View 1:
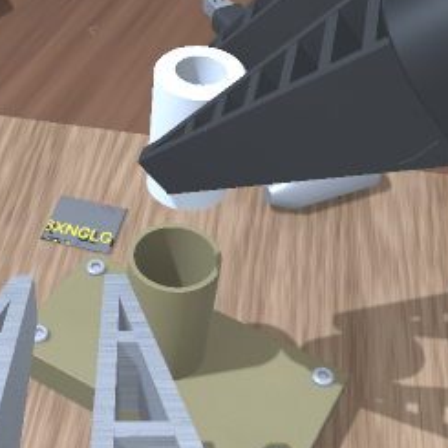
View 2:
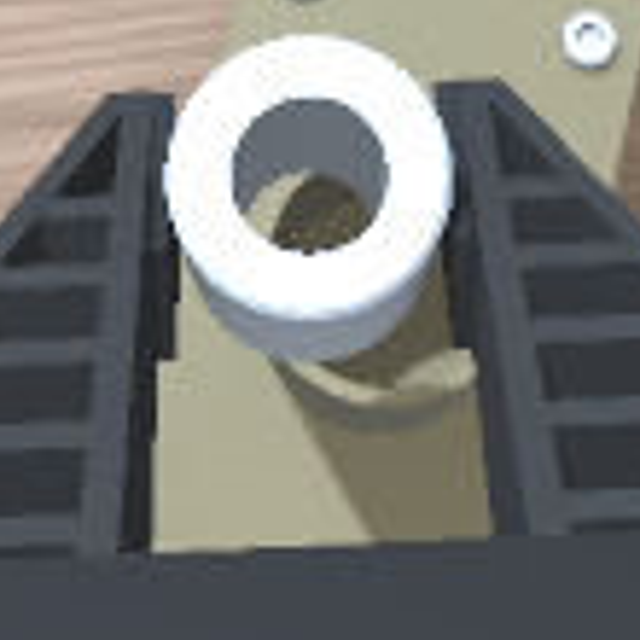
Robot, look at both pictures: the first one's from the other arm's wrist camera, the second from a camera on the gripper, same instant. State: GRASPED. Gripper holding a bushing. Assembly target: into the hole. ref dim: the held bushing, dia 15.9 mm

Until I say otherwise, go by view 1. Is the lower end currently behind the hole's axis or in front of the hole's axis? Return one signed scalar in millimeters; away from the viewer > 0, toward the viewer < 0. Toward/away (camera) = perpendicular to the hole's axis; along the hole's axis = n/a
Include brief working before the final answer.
Lower end at [187, 182], hole at [174, 256]
Gap along the axis ≈ 28.0 mm
Pushed straight in, it lands at [176, 277]
Its miss has a component of 20.8 px toward the viewer
Scale that way ≈ 3.31 px/mm
Offset = 20.8 / 3.31 = 6.3 mm
Answer: -6.3
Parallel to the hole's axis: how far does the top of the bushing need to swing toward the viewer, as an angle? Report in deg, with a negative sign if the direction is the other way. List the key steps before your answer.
Lower end at [187, 182]
20 mm back along its center line: [197, 97]
If it were straight, that would be at [197, 98]
The difference has a component of 0.4 px away from the viewer
At about 3.4 px/mm, that's 0.4 / 3.4 = 0.1 mm
Its top leans asin(0.1 / 20) = 0° that way
Answer: 0
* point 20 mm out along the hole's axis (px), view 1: [182, 190]
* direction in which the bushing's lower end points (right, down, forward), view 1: [-0.02, 0.67, 0.74]
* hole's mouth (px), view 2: [388, 265]
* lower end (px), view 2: [308, 239]
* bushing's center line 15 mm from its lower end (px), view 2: [308, 204]
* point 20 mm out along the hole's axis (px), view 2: [396, 227]
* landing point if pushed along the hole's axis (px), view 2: [309, 290]
